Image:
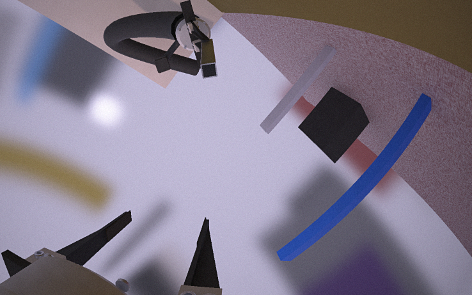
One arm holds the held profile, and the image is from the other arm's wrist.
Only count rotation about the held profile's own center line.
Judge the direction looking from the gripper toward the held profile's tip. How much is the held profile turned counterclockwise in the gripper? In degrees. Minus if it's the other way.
5
